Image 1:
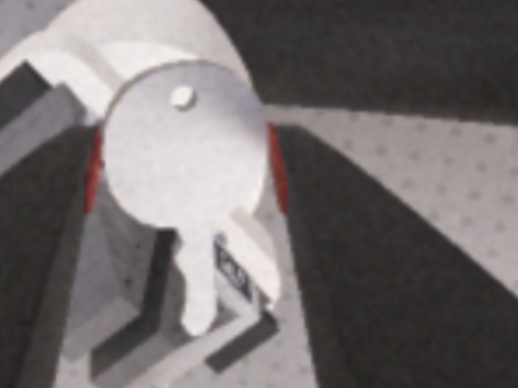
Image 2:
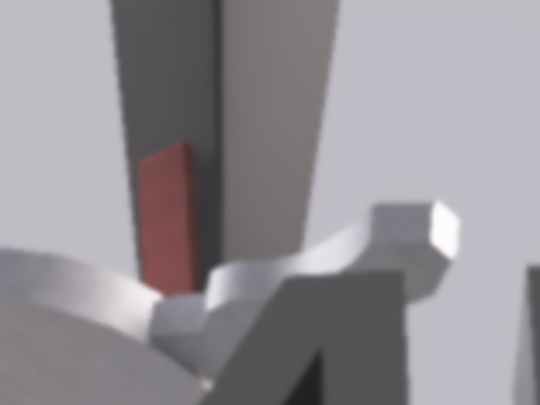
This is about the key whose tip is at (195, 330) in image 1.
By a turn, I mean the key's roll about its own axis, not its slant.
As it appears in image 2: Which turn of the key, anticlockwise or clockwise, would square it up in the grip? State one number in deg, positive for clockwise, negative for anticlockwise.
-15.6
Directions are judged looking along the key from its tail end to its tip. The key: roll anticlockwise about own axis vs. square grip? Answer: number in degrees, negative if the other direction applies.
15.6
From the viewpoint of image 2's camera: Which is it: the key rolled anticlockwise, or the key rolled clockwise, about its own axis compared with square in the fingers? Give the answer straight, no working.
clockwise
